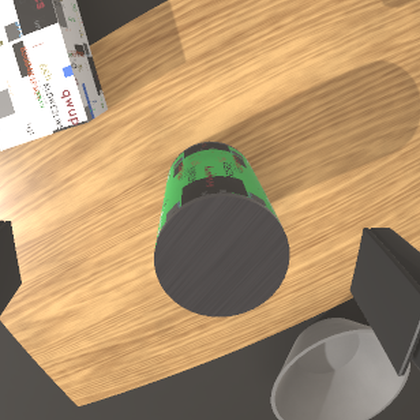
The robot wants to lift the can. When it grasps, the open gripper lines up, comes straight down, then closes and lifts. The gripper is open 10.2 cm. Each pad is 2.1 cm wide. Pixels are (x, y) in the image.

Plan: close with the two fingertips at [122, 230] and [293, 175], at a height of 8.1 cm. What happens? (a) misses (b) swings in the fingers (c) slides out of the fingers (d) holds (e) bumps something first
d
